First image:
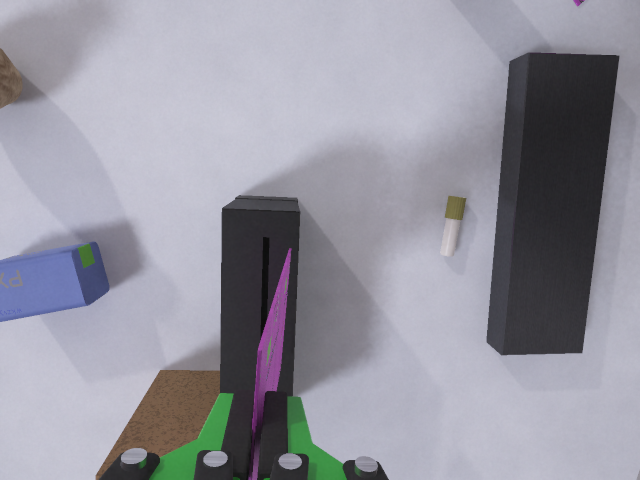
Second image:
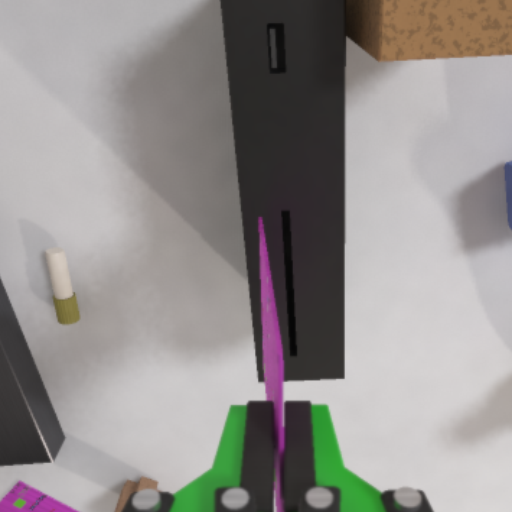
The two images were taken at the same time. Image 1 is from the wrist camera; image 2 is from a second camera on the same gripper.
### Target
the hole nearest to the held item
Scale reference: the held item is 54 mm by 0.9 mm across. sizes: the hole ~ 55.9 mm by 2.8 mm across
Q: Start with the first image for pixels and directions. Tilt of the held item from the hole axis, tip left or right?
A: right
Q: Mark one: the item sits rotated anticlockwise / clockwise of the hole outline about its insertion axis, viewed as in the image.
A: clockwise
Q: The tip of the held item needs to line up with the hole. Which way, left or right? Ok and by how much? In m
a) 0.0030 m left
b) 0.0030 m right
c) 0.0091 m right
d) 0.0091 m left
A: d
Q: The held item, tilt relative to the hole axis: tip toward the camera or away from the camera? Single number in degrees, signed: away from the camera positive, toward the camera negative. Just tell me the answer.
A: -4
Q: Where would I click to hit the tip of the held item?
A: (284, 309)
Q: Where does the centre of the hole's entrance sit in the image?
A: (264, 299)
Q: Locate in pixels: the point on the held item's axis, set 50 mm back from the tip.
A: (270, 372)
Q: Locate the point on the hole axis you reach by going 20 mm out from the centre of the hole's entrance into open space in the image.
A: (262, 315)
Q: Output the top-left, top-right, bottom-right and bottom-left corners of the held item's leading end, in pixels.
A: (288, 251), (291, 251), (281, 364), (279, 364)
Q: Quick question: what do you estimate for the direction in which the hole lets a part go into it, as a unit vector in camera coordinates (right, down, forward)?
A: [-0.08, -0.17, 0.98]
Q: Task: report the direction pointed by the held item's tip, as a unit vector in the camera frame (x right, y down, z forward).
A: [0.01, -0.23, 0.97]
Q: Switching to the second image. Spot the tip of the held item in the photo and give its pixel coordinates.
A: (262, 297)
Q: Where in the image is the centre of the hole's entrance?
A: (289, 289)
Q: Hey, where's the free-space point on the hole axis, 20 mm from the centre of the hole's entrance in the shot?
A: (290, 317)
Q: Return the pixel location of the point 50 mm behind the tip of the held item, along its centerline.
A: (271, 377)
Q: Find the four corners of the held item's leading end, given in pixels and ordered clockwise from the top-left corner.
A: (258, 221), (261, 221), (265, 364), (263, 364)
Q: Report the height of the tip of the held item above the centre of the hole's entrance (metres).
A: 0.0084 m
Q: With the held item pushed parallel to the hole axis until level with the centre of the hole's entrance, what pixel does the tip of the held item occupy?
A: (263, 286)
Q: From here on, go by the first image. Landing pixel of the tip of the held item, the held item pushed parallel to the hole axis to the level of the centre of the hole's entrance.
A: (285, 303)
